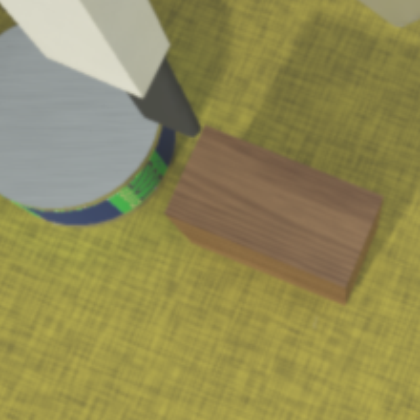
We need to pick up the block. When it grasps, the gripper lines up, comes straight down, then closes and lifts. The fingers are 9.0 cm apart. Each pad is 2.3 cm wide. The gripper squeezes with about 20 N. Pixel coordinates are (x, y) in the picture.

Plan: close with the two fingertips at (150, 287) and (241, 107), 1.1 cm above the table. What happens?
It's held firmly, and lifts cleanly.
